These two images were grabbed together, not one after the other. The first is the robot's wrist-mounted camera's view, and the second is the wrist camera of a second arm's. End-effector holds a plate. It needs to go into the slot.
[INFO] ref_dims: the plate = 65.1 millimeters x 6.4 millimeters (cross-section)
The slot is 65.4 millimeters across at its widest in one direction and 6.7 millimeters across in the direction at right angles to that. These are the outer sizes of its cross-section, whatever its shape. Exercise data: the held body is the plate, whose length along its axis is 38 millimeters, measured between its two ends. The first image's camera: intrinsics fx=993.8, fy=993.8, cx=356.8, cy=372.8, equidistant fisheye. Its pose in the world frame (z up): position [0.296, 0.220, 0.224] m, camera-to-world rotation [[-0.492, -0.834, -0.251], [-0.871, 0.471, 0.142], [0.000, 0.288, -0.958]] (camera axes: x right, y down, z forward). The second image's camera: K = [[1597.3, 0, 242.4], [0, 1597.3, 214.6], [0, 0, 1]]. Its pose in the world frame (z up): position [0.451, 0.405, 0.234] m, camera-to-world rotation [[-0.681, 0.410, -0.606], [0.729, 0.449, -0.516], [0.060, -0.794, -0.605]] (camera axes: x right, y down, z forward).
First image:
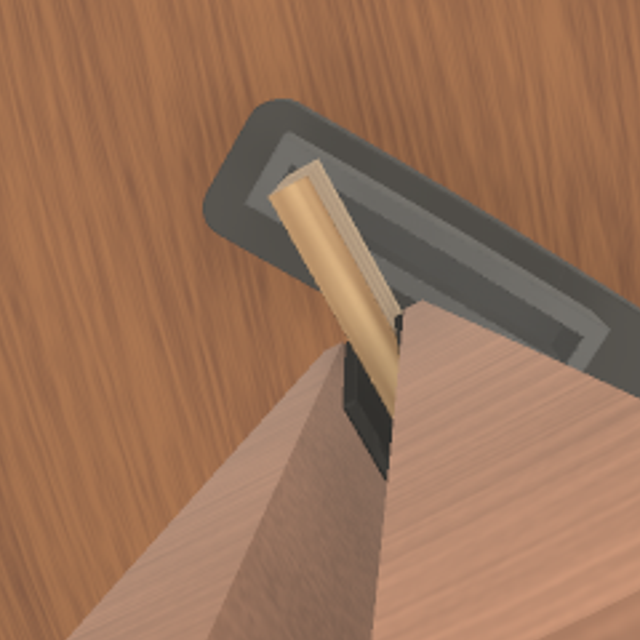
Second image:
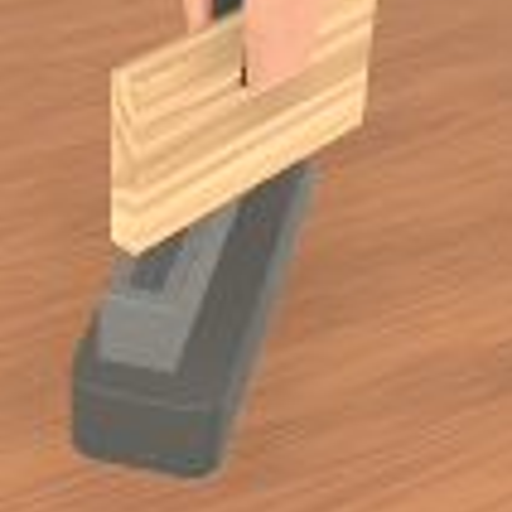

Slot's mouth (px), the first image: (432,267)
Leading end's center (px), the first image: (388,323)
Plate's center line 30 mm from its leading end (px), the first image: (394,367)
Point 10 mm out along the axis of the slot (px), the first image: (437,277)
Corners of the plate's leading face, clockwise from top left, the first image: (287,175), (318,158), (482,461), (453,476)
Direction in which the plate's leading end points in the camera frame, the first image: [0.00, -0.27, 0.96]
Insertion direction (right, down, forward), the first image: [0.00, -0.29, 0.96]
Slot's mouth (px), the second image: (187,190)
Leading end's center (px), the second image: (243,178)
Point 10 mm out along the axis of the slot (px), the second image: (188,150)
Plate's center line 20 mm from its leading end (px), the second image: (248,95)
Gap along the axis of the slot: 7.6 mm
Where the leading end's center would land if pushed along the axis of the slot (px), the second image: (241,209)
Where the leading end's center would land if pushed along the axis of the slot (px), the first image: (387,313)

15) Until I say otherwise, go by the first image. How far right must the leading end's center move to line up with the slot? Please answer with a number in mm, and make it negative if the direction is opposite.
8.5

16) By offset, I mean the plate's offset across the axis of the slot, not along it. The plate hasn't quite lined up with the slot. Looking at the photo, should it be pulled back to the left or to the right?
It should be pulled back to the right.

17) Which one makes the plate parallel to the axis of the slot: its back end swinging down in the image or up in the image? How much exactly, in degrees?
Down, 1°

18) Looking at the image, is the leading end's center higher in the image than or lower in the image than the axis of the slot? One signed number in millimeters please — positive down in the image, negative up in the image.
9.1

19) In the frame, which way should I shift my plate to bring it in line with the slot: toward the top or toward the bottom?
top

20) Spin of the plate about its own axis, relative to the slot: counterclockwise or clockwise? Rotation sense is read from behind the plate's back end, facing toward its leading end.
Clockwise

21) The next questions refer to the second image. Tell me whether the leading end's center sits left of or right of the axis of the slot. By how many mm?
Right, 11.3 mm

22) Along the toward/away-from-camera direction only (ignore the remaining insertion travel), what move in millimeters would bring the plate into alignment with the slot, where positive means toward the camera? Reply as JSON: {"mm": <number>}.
{"mm": -5.2}
